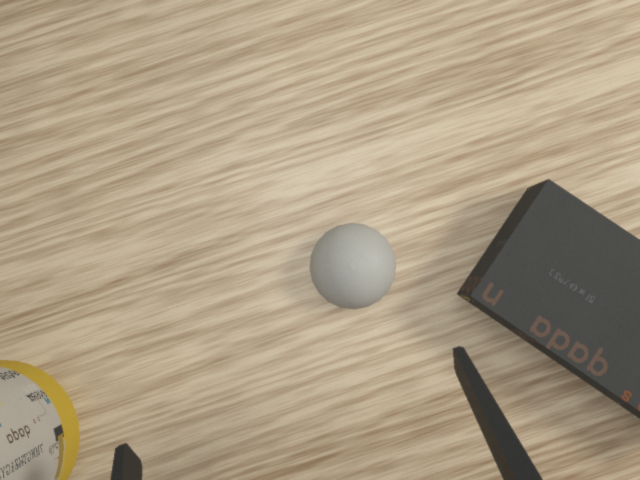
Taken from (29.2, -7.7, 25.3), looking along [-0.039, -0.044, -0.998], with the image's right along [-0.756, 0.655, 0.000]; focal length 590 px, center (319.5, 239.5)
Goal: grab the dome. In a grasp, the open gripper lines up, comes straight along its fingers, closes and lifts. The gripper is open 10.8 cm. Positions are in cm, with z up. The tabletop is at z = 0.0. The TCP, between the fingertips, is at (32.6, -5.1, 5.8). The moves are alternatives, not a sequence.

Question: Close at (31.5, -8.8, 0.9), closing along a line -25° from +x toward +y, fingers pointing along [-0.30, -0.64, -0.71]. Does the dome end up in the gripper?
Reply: No

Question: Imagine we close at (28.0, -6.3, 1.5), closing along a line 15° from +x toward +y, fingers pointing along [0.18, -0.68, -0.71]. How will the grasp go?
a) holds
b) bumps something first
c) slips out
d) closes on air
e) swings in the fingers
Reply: c

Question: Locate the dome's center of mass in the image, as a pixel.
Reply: (353, 265)

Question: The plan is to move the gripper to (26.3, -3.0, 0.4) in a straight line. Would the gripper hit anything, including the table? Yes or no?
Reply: Yes
